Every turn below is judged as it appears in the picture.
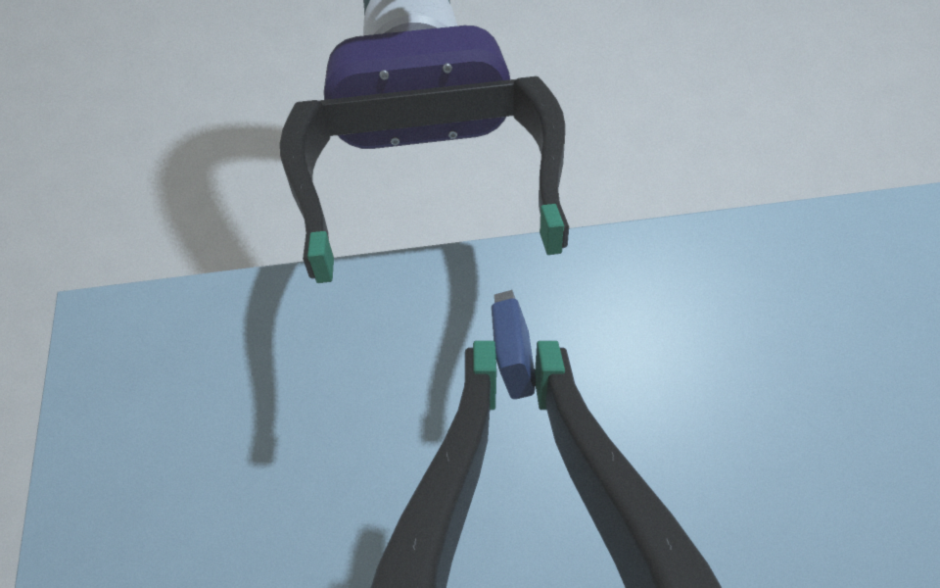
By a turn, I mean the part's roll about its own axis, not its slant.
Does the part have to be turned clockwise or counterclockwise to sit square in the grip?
clockwise
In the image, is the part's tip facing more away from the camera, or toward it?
away
